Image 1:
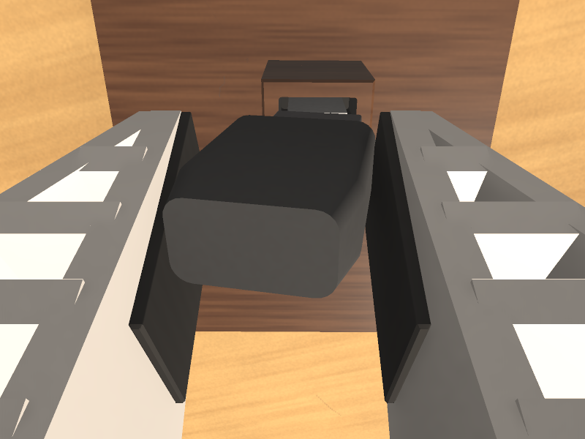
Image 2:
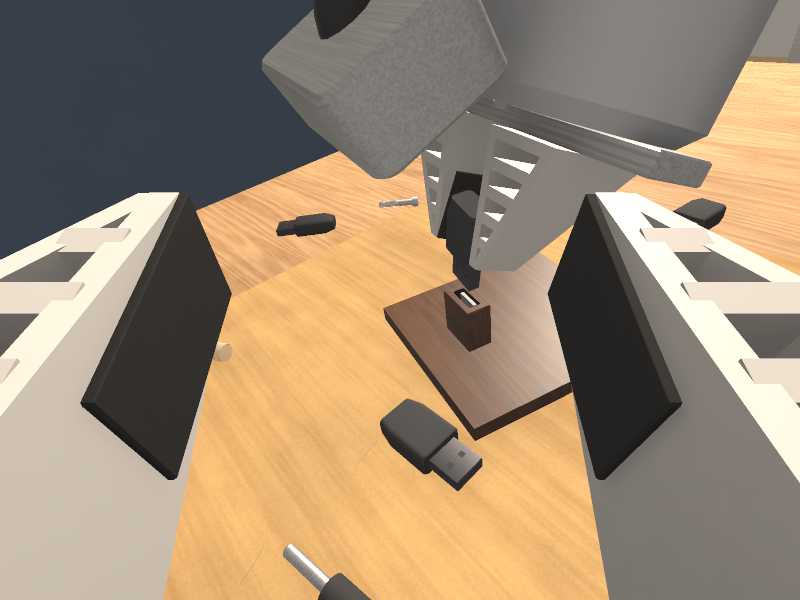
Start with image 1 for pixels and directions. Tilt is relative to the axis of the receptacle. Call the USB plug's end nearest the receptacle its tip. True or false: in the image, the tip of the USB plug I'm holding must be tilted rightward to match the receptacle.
False
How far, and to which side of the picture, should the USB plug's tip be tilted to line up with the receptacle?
11° to the left
